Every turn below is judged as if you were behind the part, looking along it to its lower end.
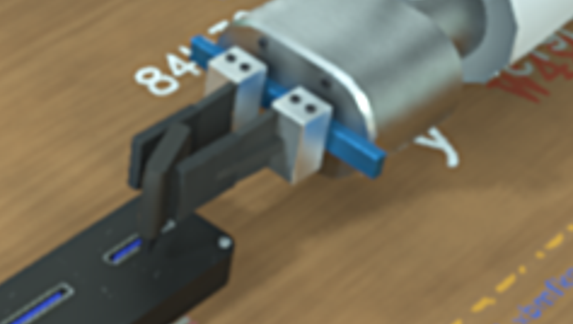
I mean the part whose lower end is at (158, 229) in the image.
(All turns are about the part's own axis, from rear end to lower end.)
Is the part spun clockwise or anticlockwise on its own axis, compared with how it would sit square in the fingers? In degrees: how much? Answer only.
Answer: Anticlockwise, 24.7°
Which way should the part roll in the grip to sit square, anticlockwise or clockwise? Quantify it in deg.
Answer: Clockwise, 24.7°
